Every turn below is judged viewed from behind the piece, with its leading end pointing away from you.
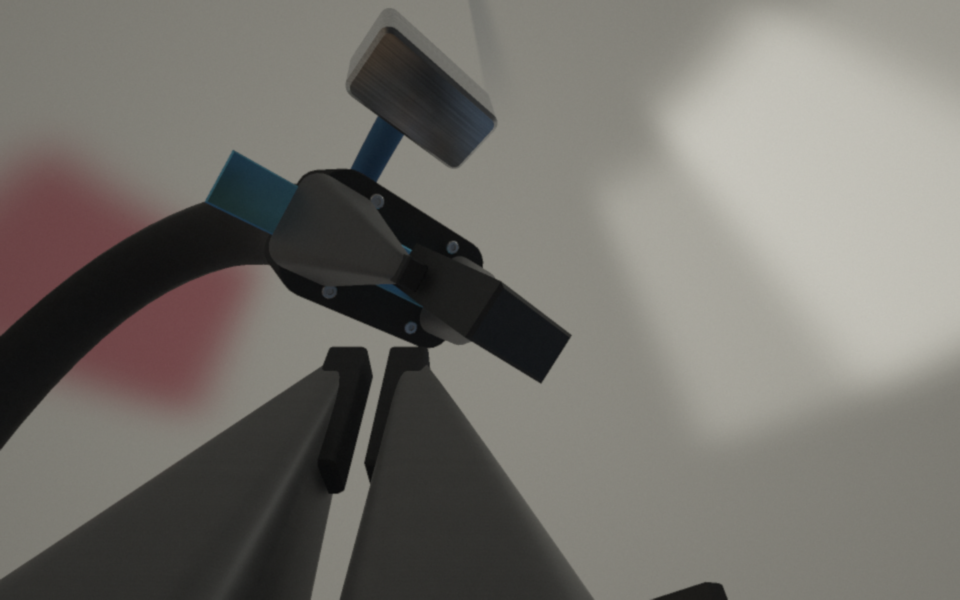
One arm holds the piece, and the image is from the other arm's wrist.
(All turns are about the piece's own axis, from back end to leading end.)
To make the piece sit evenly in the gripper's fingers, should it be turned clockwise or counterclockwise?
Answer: clockwise

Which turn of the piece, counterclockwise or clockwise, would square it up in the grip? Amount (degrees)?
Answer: 5° clockwise
